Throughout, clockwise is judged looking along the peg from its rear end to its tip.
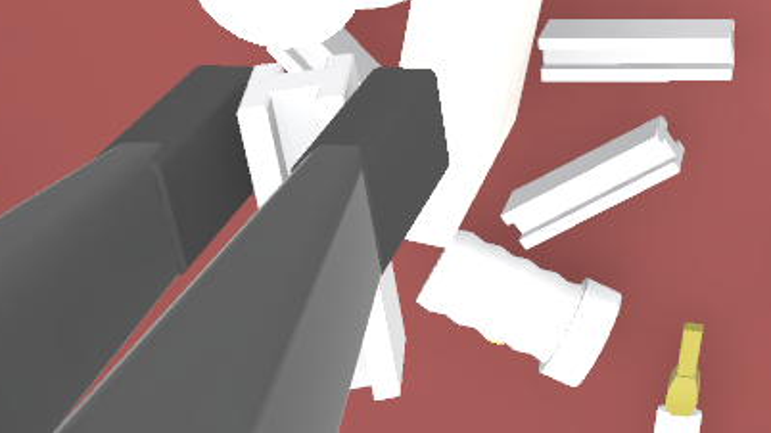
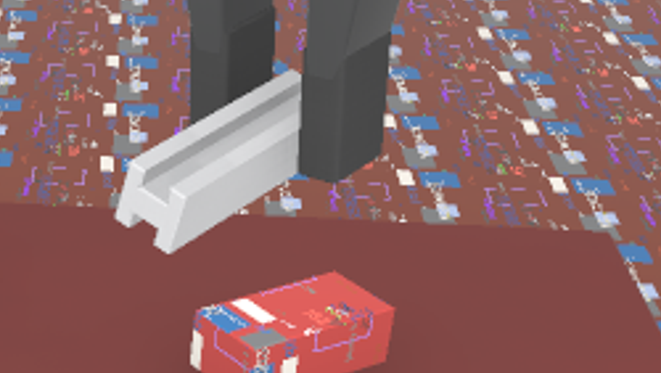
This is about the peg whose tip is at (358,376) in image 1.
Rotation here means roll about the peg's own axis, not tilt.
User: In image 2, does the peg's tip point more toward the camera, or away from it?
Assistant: Toward
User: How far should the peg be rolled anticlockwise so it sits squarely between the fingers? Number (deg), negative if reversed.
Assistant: -18
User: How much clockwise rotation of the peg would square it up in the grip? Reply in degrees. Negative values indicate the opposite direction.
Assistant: +18
